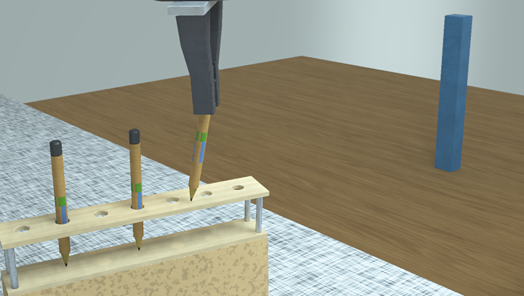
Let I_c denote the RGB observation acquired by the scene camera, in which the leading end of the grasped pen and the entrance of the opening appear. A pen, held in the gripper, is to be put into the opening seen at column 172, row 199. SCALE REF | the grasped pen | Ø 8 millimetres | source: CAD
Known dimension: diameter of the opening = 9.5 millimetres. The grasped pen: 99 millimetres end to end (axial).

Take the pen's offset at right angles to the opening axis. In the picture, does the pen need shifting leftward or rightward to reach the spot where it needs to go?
It needs shifting leftward.
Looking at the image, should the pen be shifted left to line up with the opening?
Yes
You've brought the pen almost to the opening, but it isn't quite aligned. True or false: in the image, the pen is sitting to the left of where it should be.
False
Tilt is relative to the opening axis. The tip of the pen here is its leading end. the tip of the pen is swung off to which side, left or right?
left
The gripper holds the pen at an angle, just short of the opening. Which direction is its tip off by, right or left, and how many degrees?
Left, 8 degrees
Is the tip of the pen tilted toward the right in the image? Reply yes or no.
no
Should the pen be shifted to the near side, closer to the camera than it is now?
No
